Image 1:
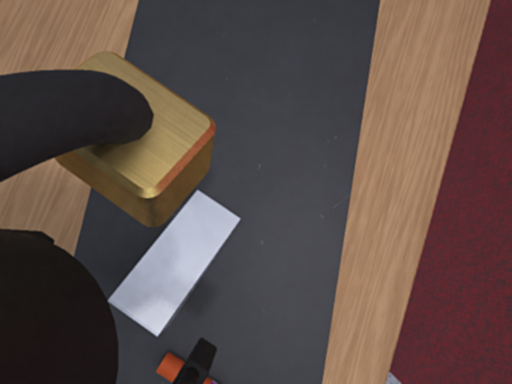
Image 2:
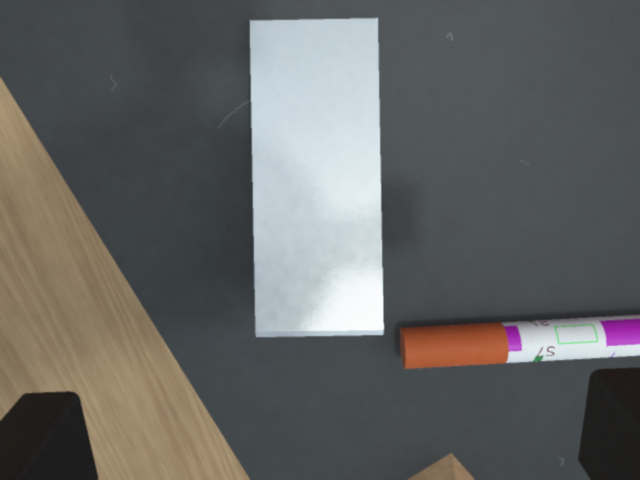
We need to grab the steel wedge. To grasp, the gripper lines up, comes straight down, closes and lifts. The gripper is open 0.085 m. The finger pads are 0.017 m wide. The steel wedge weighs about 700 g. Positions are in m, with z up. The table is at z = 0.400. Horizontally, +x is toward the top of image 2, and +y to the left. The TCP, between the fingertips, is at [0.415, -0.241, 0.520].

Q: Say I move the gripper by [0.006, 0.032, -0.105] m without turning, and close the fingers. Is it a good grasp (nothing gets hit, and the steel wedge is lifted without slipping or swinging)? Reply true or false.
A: false
